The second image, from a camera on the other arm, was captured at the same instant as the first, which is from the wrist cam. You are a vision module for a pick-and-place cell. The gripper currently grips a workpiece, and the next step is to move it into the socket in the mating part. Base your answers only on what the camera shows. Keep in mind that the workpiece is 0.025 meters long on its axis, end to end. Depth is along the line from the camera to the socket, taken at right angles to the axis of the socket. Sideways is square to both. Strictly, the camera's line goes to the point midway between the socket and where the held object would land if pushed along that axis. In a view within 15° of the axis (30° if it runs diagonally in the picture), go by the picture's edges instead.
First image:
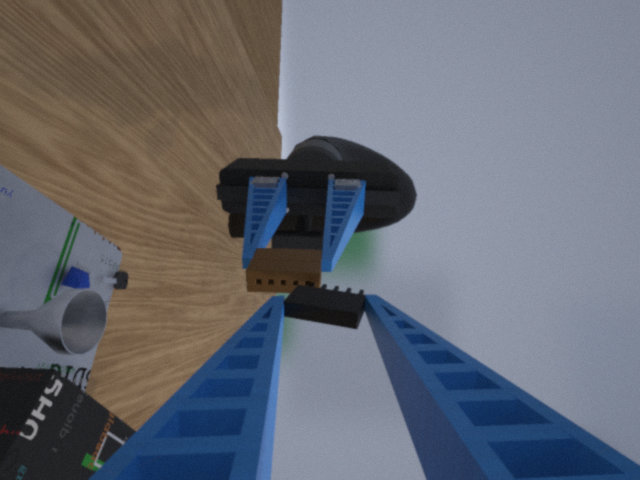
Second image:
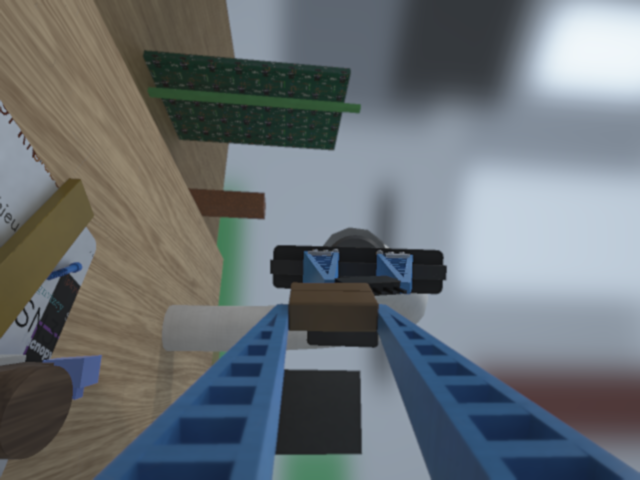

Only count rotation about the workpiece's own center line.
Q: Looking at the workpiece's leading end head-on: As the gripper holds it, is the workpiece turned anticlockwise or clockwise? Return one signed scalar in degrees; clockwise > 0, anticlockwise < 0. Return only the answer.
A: -2

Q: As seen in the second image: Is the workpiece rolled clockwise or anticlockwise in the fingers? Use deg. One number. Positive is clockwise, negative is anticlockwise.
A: -2
